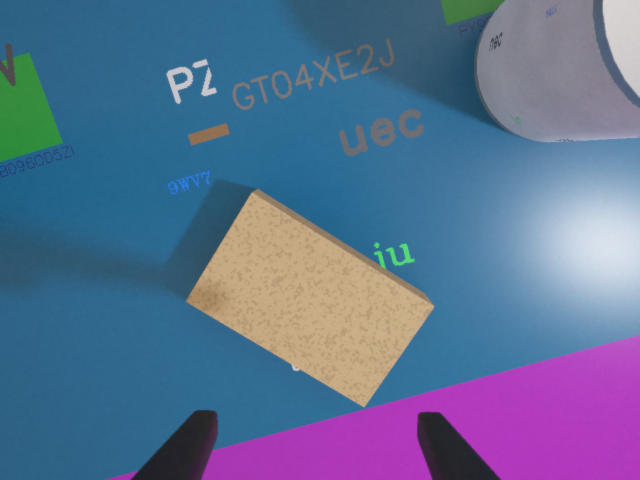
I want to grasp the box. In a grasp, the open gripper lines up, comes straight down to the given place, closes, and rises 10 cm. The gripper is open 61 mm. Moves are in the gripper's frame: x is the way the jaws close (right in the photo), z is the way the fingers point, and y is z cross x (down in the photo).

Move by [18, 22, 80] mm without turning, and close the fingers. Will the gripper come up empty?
Yes
